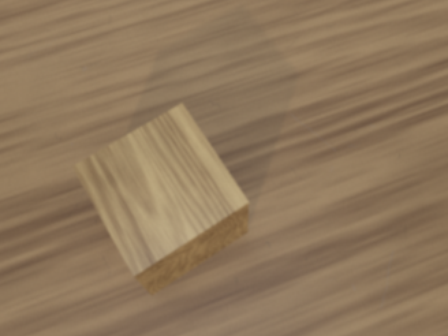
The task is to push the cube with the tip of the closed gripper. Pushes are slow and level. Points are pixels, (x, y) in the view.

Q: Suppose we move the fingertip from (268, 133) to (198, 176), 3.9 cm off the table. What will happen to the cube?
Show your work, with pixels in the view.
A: In the view, it goes mostly left.
The center of mass is at (166, 201). Projected to the push's height, it's at (164, 196).
The push's line passes through the center of mass.
Pushing left, through the center of mass, slides it with almost no turn.
Answer: It slides along with almost no turn.
